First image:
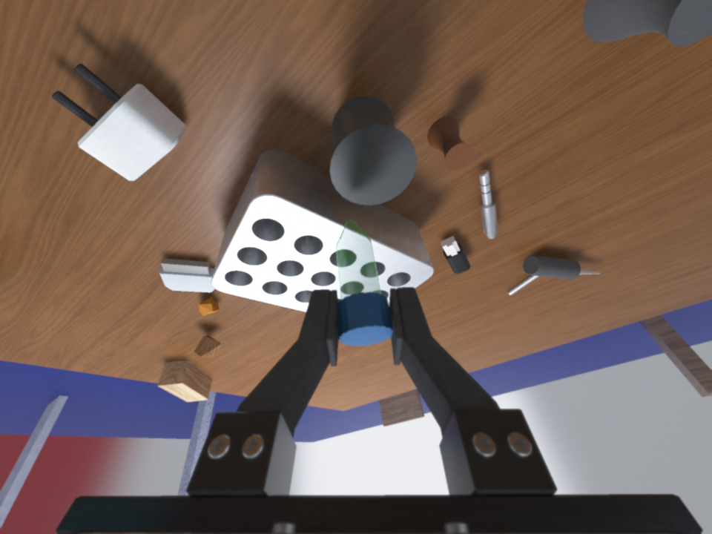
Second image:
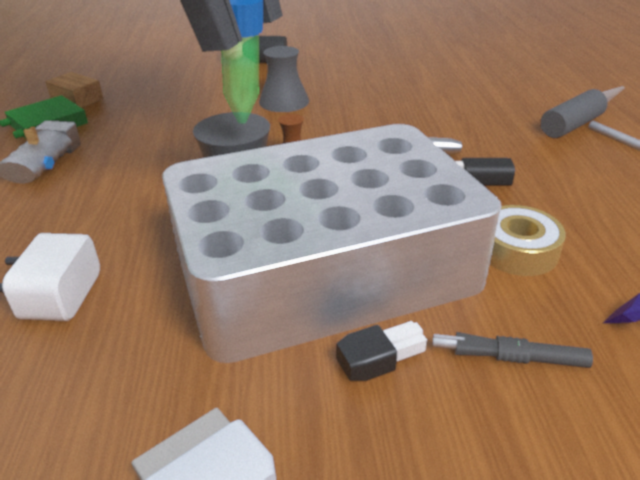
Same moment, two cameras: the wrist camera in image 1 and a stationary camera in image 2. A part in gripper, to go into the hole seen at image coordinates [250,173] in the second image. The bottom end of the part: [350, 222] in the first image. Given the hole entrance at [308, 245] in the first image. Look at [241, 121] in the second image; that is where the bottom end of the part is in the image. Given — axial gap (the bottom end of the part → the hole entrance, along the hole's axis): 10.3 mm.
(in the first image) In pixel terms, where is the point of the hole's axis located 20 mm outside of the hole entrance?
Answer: [308, 271]

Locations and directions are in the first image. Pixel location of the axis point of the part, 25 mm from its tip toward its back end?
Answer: [356, 261]

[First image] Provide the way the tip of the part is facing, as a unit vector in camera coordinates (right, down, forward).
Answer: [-0.11, -0.83, 0.55]

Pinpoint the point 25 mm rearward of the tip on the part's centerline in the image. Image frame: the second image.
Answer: [240, 74]

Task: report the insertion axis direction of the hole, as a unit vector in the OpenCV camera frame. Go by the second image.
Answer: [0.01, 0.80, 0.60]

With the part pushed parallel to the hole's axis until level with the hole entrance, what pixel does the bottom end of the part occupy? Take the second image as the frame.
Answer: [243, 139]

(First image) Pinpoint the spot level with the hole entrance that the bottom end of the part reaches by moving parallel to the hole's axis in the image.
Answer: [348, 209]

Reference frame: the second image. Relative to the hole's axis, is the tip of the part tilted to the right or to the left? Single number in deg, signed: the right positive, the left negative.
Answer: -4

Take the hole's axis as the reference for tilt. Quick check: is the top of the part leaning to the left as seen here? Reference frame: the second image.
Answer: No.

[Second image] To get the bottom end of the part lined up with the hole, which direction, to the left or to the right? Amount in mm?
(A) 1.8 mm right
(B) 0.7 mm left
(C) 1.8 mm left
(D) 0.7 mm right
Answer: A

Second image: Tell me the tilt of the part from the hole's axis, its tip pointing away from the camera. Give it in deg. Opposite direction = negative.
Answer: 3

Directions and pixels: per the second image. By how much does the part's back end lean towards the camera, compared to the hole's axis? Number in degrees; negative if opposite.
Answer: 3

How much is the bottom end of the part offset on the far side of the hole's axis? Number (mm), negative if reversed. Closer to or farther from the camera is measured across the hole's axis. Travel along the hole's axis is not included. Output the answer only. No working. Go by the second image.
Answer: 35.5
